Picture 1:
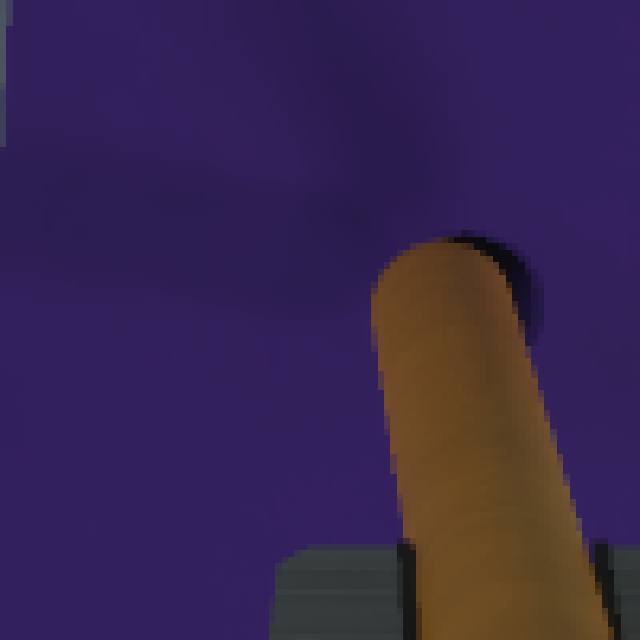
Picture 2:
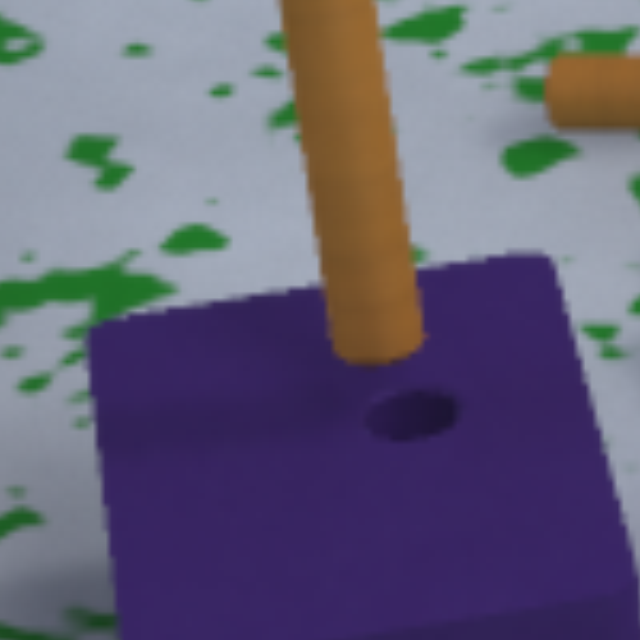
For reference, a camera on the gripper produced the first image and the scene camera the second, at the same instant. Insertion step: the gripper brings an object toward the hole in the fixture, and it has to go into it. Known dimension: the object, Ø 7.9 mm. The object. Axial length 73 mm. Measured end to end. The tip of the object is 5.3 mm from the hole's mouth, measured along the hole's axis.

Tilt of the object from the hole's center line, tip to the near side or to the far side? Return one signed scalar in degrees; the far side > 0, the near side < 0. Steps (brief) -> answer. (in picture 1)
Tip at (440, 306)
30 mm back along its center line: (478, 477)
If it were straight, that would be at (471, 539)
The difference has a component of 59.6 px to the near side
At about 19.3 px/mm, that's 59.6 / 19.3 = 3.1 mm
Its back end leans asin(3.1 / 30) = 6° that way, so its tip points to the far side
Final answer: 6
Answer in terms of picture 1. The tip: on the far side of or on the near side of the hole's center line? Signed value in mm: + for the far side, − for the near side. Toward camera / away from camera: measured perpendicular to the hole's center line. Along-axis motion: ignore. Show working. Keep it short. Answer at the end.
Picture 1: tip at (440, 306), hole at (464, 305)
Picture 2: tip at (379, 350), hole at (410, 411)
Let g be the gap along the axis, d the offset away from picture 1's camera, and s the offset to the right in picture 1
s ≈ -1.3 mm
In picture 1 it looks -0.1 mm out along the axis: 0.37 g + 0.93 d + 0.01 s = -0.1
In picture 2 it looks 5.5 mm out along the axis: 0.85 g - 0.5 d + 0.12 s = 5.5
Solving: g = 5.3 mm, d = -2.2 mm
Final answer: -2.2
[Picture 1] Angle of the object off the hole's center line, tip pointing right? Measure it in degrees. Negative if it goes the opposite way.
-1
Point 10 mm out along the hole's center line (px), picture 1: (474, 373)
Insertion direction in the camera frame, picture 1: [0.00, -0.24, 0.97]
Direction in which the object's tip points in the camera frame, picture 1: [-0.01, -0.14, 0.99]
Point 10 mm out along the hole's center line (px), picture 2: (395, 311)
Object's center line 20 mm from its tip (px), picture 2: (347, 134)
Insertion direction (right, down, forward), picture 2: [0.09, 0.82, 0.57]
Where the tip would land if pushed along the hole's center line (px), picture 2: (388, 403)
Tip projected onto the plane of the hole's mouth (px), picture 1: (436, 271)
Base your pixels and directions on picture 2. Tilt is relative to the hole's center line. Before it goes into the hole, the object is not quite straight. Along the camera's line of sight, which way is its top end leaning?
Away from the camera
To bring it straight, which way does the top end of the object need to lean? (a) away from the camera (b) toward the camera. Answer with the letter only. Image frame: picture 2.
b
